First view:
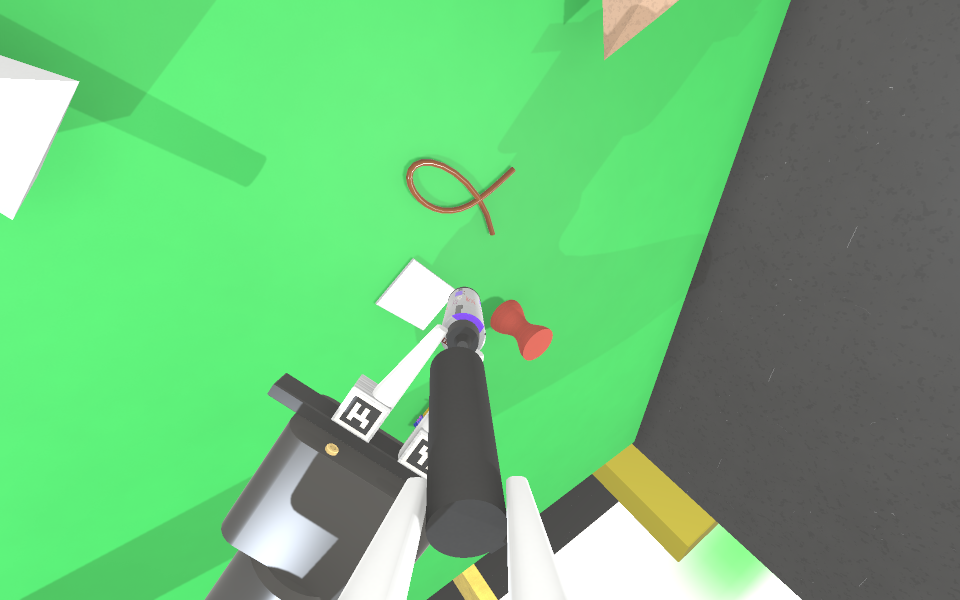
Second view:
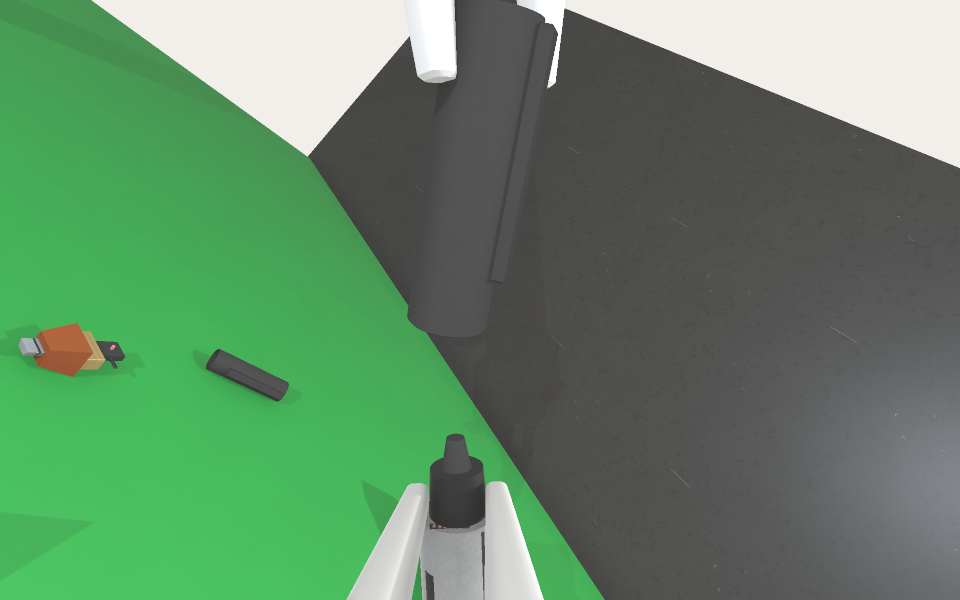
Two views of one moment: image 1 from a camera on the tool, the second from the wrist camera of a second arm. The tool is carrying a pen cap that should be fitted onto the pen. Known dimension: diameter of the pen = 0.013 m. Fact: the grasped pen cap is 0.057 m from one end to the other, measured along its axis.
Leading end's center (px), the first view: x=457, y=369
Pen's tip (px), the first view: x=462, y=346
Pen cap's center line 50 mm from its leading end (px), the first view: x=465, y=501
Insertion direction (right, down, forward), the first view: [-0.03, -0.15, 0.99]
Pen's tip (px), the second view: x=455, y=437
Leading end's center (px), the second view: x=446, y=321
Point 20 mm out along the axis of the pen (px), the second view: x=451, y=346
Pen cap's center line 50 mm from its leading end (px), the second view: x=490, y=56
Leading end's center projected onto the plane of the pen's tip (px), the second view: x=451, y=440
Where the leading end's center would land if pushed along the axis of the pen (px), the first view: x=458, y=348
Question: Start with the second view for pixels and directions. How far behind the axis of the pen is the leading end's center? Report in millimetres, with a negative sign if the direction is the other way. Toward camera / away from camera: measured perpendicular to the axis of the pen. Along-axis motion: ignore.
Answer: -1.4
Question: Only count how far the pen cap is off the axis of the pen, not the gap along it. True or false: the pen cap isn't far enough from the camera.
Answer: True
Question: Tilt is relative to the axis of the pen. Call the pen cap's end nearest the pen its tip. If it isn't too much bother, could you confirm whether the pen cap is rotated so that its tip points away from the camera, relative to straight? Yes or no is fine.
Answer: Yes
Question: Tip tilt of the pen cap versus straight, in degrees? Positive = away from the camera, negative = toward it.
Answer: +13°
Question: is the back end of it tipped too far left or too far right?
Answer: right
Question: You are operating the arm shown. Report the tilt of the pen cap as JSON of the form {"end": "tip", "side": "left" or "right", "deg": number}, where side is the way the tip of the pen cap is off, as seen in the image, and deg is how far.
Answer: {"end": "tip", "side": "left", "deg": 11}
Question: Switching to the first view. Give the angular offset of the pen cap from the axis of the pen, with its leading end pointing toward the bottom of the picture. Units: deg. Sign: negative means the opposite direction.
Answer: -17
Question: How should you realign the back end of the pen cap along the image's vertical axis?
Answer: Tilt it up
